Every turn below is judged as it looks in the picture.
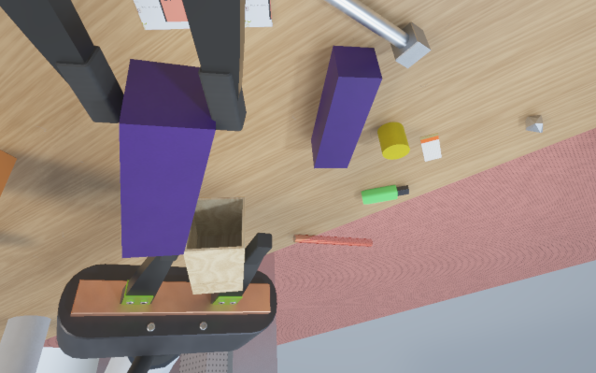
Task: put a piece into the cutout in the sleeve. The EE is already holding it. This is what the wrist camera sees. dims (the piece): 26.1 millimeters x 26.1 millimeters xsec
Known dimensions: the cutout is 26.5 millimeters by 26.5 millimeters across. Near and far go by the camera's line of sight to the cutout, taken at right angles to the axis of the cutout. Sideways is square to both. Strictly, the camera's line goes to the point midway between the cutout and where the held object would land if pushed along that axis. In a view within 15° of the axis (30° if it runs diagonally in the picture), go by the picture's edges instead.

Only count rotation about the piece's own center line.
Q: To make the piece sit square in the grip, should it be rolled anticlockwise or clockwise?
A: Clockwise
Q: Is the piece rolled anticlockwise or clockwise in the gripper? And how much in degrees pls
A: 14° anticlockwise
